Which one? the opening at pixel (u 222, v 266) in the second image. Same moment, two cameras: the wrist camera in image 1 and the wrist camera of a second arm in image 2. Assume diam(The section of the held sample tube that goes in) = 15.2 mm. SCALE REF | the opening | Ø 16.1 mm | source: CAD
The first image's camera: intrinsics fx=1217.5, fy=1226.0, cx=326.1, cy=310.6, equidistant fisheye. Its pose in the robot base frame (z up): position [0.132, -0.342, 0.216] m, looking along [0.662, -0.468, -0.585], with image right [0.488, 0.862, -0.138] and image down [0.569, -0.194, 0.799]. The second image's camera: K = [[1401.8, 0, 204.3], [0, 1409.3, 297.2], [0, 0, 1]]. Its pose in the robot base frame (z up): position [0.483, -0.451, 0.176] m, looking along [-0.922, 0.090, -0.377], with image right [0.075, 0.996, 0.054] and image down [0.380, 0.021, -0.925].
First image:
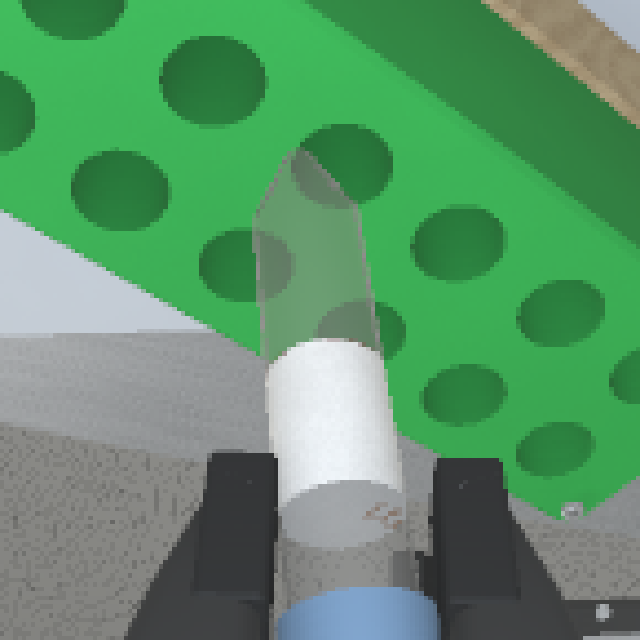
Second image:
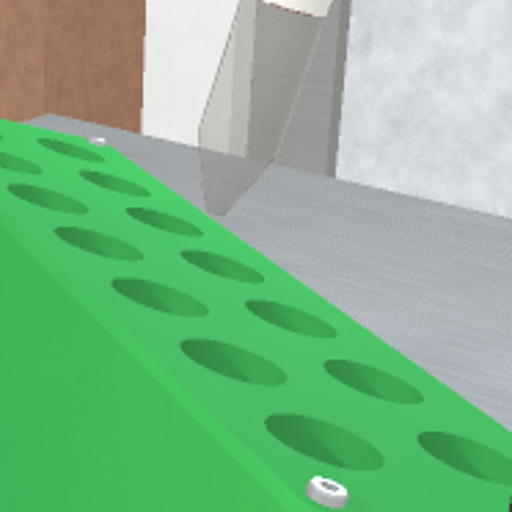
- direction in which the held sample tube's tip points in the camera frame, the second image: [-0.30, 0.87, 0.39]
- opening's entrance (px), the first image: (342, 167)
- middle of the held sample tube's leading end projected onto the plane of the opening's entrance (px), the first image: (297, 131)
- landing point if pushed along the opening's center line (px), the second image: (202, 248)
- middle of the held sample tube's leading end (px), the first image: (298, 158)
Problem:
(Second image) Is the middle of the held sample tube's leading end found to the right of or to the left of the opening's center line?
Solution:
left
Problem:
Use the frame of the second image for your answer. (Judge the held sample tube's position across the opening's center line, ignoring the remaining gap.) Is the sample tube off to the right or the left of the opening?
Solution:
It's off to the left.
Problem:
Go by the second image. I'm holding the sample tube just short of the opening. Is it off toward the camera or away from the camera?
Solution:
It's off away from the camera.
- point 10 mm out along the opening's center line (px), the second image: (239, 214)
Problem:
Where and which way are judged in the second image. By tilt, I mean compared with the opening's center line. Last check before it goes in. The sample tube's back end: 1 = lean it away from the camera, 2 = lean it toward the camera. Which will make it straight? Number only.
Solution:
1
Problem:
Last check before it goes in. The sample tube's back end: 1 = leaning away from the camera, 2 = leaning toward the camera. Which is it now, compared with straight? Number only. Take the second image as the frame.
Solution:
2
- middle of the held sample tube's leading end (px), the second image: (214, 211)
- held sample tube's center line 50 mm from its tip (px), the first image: (332, 435)
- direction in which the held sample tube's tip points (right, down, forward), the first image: [-0.10, -0.76, 0.65]
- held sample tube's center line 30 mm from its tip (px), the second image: (265, 59)
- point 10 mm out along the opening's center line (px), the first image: (346, 204)
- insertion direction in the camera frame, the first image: [-0.04, -0.66, 0.75]
